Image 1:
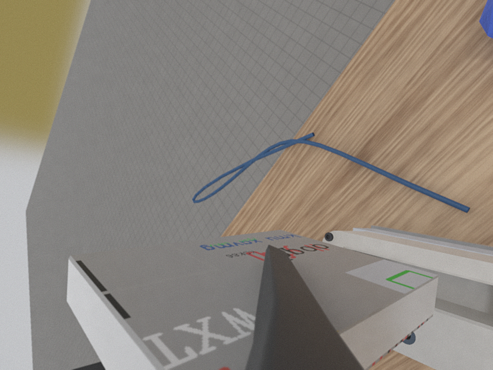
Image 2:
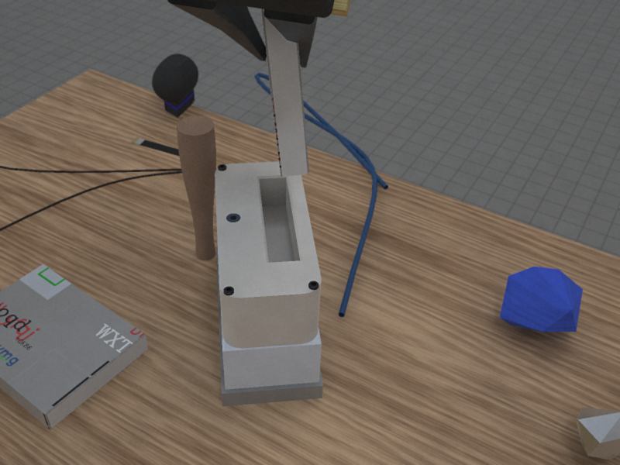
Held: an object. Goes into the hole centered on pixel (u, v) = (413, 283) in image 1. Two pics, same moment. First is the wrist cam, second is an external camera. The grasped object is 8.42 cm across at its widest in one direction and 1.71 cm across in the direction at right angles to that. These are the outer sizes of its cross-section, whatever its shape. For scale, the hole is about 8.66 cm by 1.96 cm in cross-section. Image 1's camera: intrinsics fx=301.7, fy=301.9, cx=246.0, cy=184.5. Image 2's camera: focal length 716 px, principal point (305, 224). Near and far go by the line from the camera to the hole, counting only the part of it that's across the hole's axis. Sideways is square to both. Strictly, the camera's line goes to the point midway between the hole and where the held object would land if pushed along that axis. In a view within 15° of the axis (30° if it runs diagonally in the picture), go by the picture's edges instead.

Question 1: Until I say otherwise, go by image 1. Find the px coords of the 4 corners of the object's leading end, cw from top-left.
(281, 230), (437, 276), (432, 313), (279, 256)

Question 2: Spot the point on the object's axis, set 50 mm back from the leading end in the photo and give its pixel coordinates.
(274, 284)

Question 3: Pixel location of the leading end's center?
(342, 264)

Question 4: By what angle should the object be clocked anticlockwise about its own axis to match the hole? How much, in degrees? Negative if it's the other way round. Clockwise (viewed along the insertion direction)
1

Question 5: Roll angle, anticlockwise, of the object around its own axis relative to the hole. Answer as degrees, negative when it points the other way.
-1

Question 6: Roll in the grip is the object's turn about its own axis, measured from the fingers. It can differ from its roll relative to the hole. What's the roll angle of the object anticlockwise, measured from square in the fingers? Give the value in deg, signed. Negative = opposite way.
19

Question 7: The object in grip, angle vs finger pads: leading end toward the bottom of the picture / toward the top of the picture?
Up

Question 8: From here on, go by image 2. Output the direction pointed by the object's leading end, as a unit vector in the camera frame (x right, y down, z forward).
[0.07, 0.77, 0.63]

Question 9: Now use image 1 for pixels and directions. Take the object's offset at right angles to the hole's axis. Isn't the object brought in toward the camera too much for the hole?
No

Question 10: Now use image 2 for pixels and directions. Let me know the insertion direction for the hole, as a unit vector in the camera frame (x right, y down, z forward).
[-0.03, 0.76, 0.65]

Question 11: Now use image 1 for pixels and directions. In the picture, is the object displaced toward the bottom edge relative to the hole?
No

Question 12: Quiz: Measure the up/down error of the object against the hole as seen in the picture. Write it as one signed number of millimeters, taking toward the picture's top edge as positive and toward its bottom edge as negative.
+17.2 mm

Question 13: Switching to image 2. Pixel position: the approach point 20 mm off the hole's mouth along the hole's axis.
(278, 191)

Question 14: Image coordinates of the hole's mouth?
(278, 215)

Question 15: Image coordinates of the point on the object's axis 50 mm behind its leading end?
(282, 66)

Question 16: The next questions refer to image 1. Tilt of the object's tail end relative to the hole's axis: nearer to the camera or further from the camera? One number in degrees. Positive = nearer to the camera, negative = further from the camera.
-4

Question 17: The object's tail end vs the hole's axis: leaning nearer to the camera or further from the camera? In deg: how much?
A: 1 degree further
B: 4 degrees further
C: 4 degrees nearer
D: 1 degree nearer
B

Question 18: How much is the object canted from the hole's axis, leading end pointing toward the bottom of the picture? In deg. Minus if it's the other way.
-4

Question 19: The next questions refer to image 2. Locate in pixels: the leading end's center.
(289, 137)

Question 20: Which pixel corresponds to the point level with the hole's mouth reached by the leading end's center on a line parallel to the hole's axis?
(288, 196)

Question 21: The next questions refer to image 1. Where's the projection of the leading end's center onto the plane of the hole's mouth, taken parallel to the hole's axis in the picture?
(380, 258)

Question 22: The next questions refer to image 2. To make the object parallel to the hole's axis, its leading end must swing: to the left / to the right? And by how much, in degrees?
Left, 6 degrees

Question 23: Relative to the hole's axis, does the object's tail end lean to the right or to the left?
Left
